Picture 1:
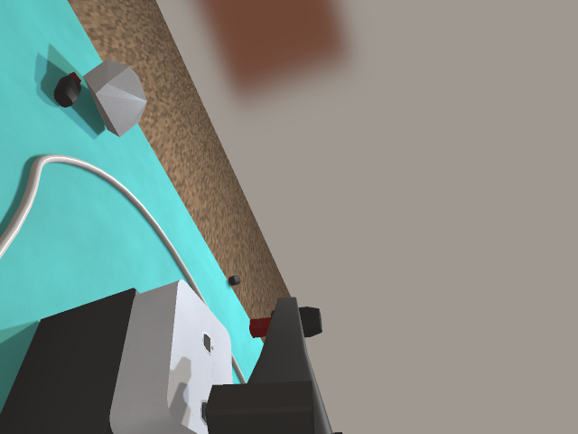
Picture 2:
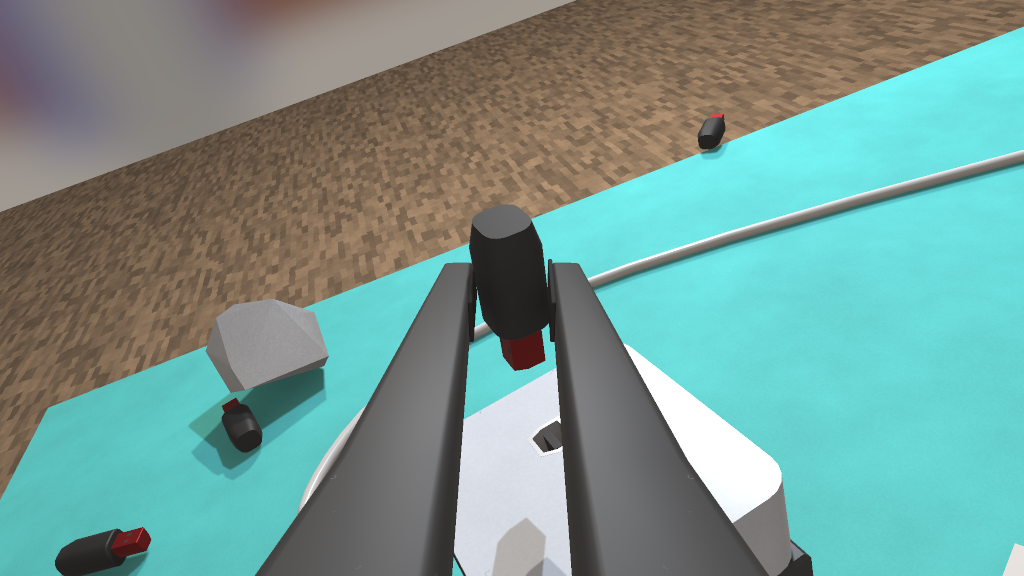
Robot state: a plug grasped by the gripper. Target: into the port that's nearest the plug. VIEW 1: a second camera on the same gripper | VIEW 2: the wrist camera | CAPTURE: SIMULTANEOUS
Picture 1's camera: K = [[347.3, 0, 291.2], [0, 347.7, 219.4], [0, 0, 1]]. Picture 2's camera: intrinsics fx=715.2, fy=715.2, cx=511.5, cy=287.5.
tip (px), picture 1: (251, 327)
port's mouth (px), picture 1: (206, 342)
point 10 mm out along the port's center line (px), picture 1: (224, 336)
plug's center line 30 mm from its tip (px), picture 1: (307, 321)
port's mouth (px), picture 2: (551, 437)
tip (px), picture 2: (522, 357)
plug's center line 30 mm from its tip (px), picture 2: (505, 250)
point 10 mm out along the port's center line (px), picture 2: (540, 407)
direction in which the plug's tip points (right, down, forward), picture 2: [0.12, 0.78, 0.61]
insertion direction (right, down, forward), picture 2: [0.28, 0.81, 0.51]
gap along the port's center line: 25.4 mm
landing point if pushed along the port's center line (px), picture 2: (551, 437)
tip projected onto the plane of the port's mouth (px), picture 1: (206, 342)

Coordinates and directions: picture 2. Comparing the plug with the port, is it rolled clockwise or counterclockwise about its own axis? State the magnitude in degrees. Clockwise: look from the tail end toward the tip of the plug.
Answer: counterclockwise, 1 degree

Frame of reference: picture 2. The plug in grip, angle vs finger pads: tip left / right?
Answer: right

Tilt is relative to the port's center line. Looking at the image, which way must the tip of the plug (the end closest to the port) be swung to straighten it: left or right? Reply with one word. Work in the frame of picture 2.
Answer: right

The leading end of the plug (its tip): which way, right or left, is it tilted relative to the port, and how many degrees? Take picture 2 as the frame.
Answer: Left, 8°

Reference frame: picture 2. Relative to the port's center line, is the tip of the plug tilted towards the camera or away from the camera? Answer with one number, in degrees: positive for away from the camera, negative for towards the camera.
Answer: +8
